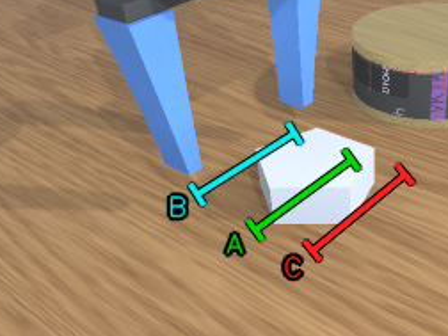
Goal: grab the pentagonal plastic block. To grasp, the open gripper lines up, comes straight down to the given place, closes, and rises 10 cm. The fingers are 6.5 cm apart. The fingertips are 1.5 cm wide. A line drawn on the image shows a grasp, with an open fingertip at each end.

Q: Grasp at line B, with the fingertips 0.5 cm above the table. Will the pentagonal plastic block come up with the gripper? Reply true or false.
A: false
